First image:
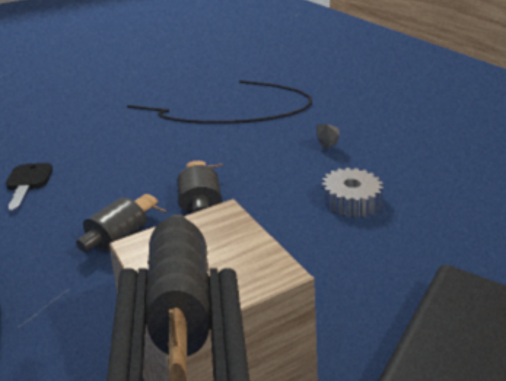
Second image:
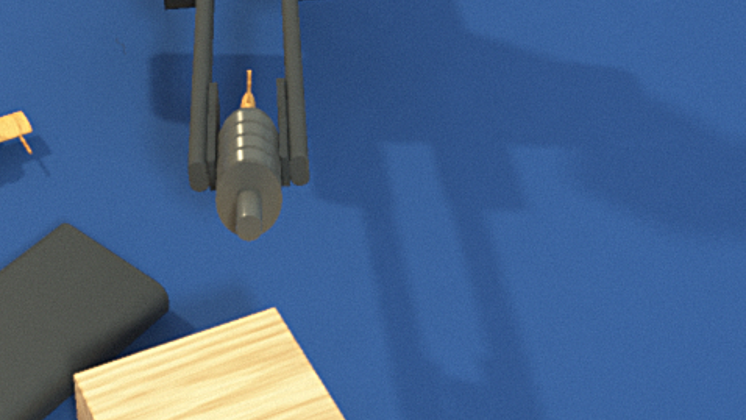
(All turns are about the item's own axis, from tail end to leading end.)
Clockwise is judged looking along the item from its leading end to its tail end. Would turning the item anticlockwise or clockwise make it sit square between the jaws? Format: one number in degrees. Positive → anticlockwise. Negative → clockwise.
6
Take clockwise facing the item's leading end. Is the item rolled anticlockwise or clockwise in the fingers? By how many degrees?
Clockwise, 6°
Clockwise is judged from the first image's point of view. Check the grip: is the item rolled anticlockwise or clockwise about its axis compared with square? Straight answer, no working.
Anticlockwise
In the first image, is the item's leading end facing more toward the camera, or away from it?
Away
